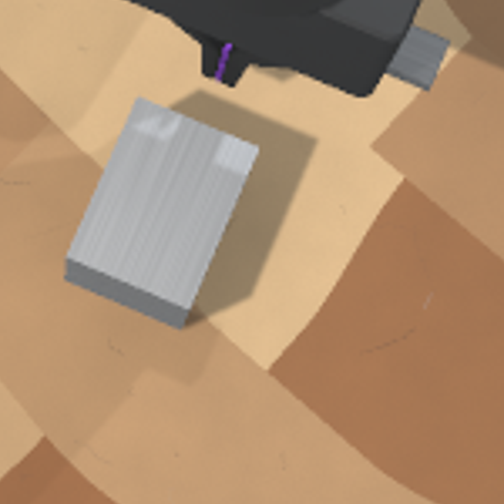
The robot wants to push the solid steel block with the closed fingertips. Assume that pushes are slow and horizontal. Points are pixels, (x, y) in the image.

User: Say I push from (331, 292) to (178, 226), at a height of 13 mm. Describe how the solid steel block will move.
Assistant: It slides along with almost no turn.
